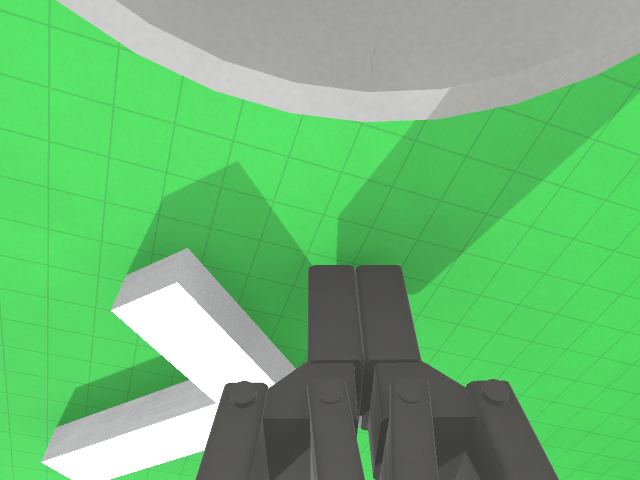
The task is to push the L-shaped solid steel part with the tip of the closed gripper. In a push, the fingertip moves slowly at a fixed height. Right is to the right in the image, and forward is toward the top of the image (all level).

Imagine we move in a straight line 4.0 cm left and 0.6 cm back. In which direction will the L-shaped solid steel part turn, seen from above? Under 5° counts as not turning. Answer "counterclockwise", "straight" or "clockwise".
counterclockwise

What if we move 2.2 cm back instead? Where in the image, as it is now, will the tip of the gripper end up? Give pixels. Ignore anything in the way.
(349, 358)
